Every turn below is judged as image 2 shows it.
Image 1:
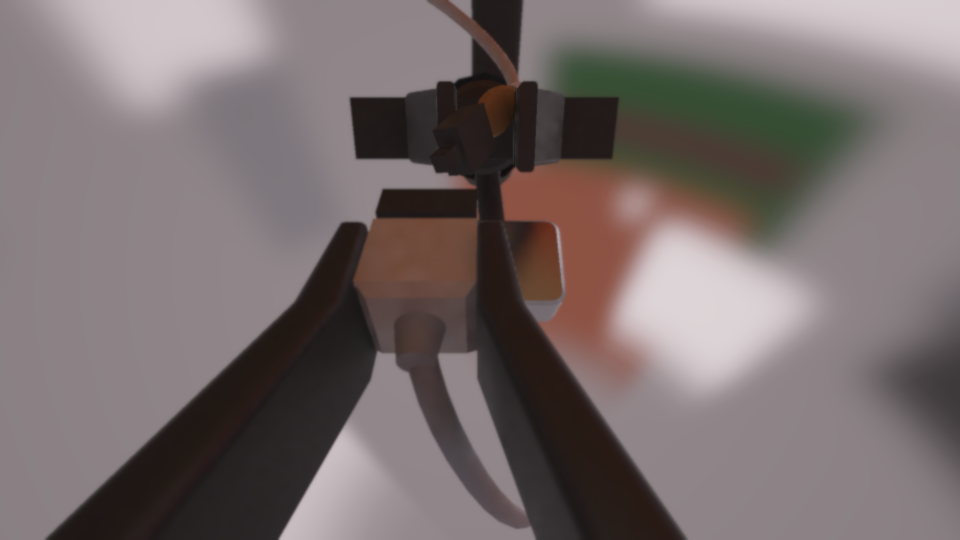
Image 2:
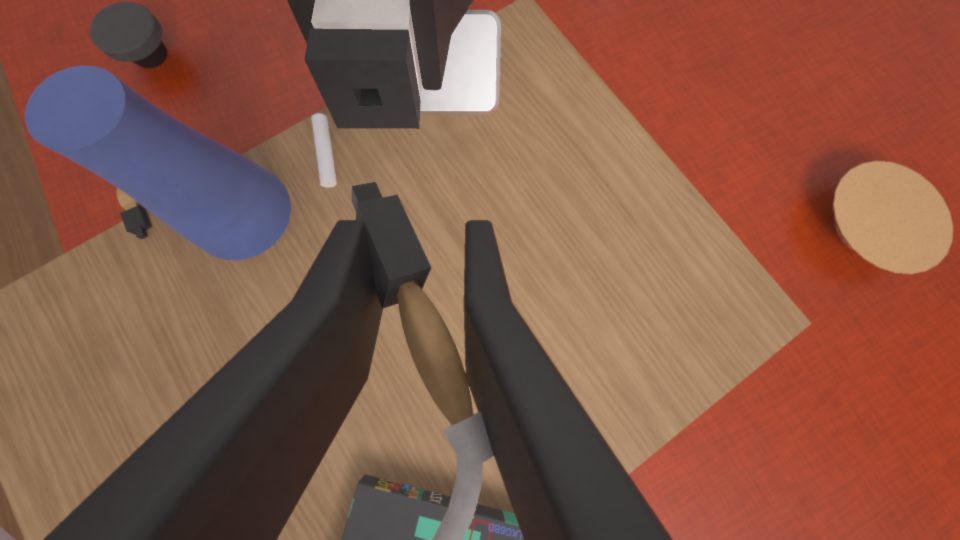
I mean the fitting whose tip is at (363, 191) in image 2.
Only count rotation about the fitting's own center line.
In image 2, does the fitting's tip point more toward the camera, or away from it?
Away
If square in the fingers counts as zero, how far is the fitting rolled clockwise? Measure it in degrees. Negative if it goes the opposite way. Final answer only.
18
